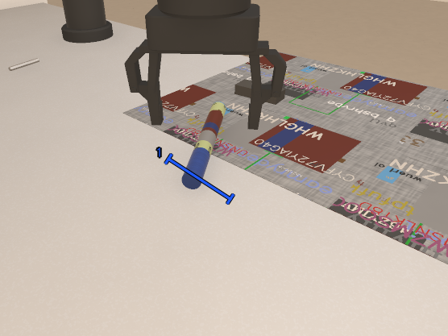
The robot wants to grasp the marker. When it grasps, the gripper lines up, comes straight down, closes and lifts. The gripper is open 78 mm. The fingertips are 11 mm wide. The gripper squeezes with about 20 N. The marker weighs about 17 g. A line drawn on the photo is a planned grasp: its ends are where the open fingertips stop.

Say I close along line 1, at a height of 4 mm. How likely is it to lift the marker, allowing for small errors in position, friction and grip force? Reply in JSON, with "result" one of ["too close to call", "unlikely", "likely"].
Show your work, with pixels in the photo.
Open fingertips: (168, 158) and (230, 199)
Way in: clear.
The fingers overlap it by 12 mm from their tips.
Width at the pads: 28 mm
Once gripped, the pads press on it head-on.
Weight: about 17 g
Center of mass: (207, 139), 57 mm horizontally from the middle of where it's gripped
The pads can hold that.
Answer: {"result": "likely"}
